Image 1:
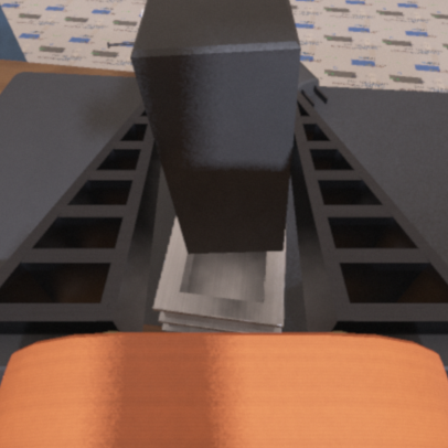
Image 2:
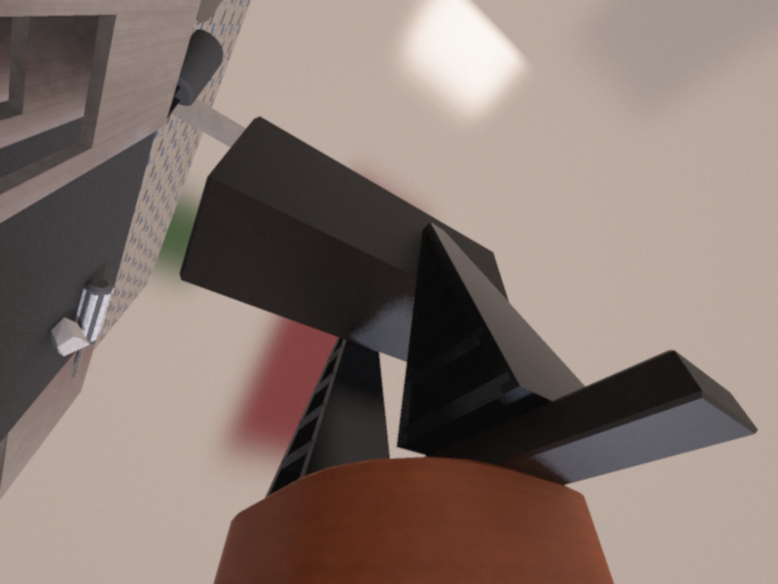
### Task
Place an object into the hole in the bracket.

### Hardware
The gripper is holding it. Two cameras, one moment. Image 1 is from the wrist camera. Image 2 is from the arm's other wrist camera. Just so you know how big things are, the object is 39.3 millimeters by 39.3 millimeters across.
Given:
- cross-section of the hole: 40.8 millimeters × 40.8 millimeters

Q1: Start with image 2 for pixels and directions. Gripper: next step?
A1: Roll the object 8 degrees clockwise, as seen from its back end. Shift the object 2.0 mm toward the top of the picture and 4.7 mm to the near side. Then slide it straight in.
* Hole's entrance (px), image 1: (226, 256)
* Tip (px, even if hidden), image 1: (234, 211)
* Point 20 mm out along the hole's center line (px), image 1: (225, 237)
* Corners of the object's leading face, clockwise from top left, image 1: (195, 179), (272, 176), (280, 249), (191, 252)
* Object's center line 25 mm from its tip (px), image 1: (231, 178)
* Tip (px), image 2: (217, 194)
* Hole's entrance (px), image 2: (53, 102)
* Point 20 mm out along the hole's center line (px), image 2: (145, 149)
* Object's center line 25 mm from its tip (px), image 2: (295, 231)
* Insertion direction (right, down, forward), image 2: [-0.81, -0.41, -0.41]
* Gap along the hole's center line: 39.1 mm
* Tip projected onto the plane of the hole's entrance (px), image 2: (60, 115)
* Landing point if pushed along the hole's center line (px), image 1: (235, 251)

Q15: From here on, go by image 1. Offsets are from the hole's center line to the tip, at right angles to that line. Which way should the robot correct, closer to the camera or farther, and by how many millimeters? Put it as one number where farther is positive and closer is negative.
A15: -2.3 mm

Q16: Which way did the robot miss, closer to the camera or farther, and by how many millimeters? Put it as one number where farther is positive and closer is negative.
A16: +2.3 mm
